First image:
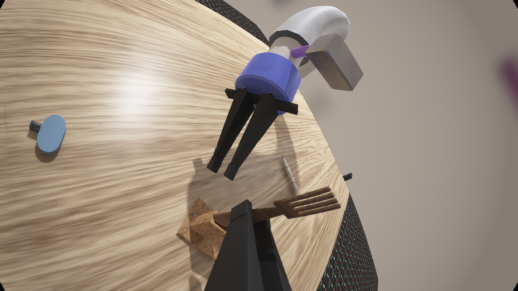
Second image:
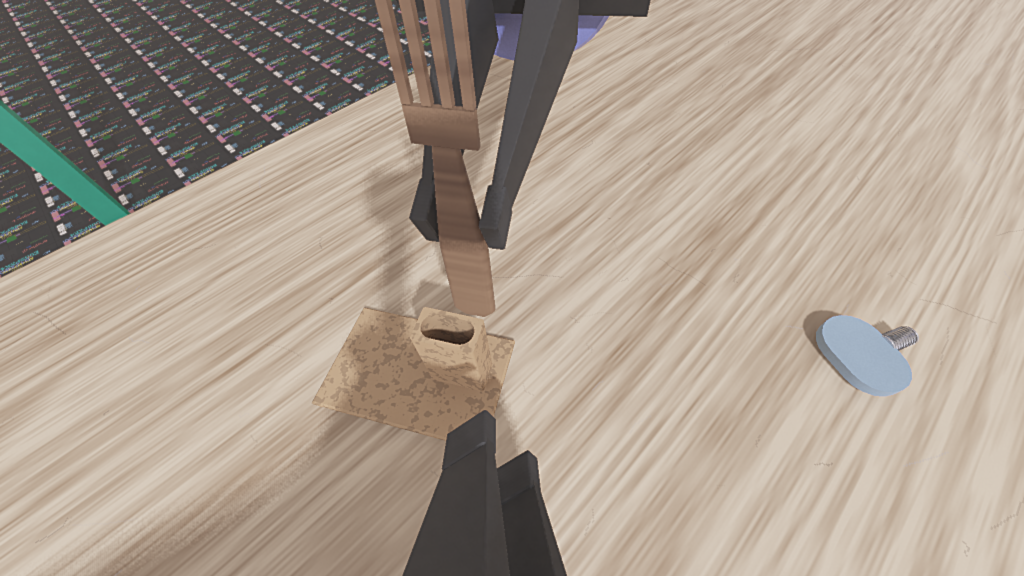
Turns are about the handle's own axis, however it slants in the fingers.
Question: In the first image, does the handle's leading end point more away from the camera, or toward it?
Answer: Away
